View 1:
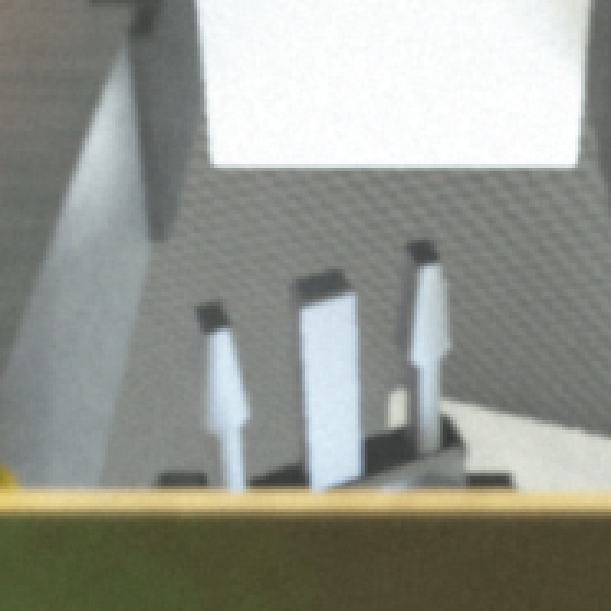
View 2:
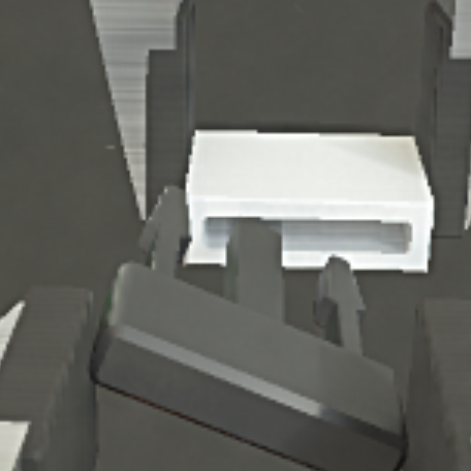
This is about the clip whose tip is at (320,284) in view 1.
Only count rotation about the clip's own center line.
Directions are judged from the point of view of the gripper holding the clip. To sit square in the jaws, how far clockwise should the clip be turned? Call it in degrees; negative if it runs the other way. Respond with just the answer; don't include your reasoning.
-23
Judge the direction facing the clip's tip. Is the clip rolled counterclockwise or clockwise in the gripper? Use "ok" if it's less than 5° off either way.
Counterclockwise
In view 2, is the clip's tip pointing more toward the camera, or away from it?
Away
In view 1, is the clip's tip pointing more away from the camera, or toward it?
Toward
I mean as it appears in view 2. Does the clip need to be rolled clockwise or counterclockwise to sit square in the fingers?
Counterclockwise
